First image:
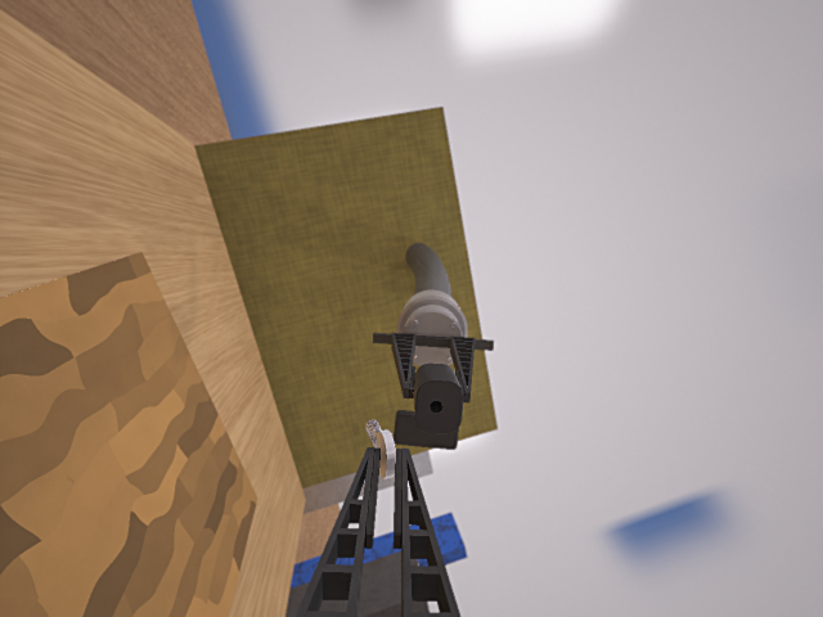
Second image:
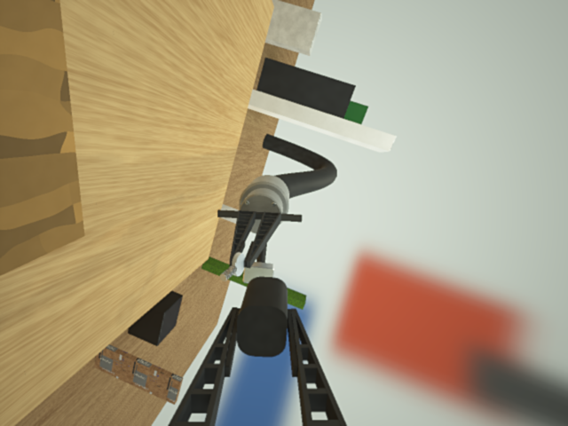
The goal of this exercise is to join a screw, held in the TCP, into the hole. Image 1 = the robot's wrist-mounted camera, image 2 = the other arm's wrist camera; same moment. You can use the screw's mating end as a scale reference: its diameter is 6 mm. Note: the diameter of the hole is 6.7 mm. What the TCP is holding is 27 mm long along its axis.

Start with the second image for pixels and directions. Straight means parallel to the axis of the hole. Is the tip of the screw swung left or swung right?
It's swung left.
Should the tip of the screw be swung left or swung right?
It should be swung right.
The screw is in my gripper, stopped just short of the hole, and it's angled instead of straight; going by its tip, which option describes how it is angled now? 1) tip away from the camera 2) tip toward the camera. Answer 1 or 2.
1
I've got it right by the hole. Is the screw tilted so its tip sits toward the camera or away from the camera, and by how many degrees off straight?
Tip away from the camera, 11.5°
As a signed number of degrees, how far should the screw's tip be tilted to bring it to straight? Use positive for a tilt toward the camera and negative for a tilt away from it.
+11.5°
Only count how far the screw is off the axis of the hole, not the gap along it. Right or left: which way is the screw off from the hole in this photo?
It's off to the left.
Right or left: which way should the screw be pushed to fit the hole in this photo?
It should be pushed to the right.
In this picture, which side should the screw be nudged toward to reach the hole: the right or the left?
It should be nudged toward the right.
